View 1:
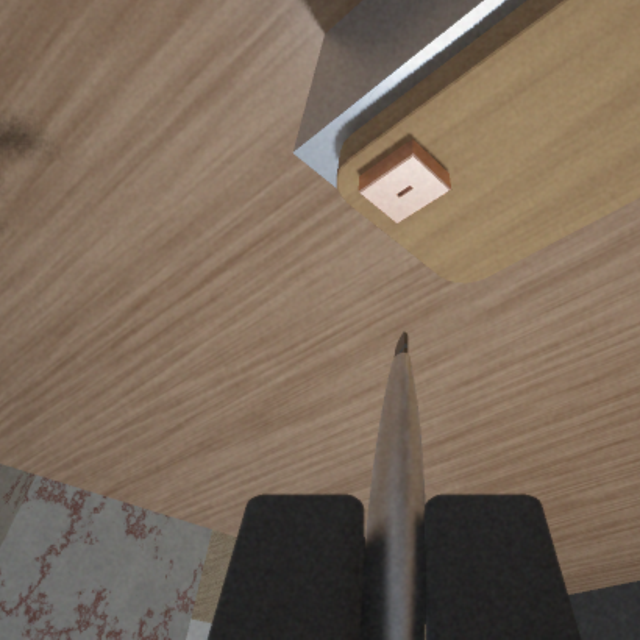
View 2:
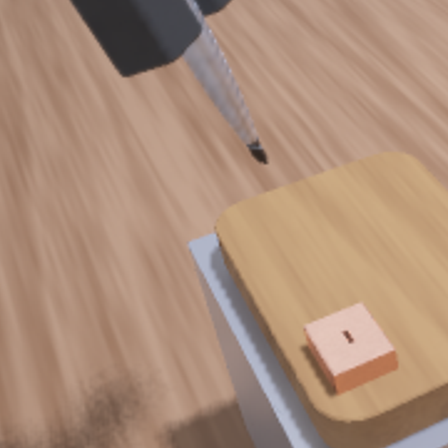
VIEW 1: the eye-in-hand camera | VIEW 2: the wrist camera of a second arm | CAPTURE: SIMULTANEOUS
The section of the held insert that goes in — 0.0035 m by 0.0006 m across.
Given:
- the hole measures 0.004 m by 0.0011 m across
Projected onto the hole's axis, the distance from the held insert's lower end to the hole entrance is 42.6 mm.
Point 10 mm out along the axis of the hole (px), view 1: [405, 223]

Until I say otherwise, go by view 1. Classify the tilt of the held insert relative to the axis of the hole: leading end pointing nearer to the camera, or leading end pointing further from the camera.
Further

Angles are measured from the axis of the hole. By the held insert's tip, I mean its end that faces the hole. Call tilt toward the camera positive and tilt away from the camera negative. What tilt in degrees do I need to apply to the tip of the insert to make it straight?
+15°
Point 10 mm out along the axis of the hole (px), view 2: [340, 299]

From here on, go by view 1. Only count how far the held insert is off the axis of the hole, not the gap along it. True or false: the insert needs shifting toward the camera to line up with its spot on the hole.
False
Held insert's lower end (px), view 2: [263, 162]
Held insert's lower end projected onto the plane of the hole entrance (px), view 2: [305, 335]
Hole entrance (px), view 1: [404, 191]

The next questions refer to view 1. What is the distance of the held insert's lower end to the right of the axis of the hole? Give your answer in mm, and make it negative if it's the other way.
-1
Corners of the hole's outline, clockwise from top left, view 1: [396, 194], [410, 185], [413, 188], [399, 197]

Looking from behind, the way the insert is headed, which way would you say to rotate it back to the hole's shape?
Clockwise.

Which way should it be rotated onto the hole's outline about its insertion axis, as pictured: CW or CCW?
CW

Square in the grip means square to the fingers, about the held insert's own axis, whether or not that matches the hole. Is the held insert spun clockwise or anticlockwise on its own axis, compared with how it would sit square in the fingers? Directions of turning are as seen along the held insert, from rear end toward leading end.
Clockwise
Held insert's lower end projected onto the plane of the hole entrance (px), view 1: [399, 160]

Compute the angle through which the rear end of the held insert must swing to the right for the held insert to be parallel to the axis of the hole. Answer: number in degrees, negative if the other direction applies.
+2

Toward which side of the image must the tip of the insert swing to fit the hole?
Left
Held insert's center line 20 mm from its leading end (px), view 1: [397, 464]
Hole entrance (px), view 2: [348, 336]
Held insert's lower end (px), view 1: [401, 336]

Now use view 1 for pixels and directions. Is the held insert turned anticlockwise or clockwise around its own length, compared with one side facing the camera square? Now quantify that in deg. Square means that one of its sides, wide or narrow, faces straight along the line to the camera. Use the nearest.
Unclear from this view: probably between 38 degrees clockwise and 7 degrees clockwise. A closer look or another angle would help.
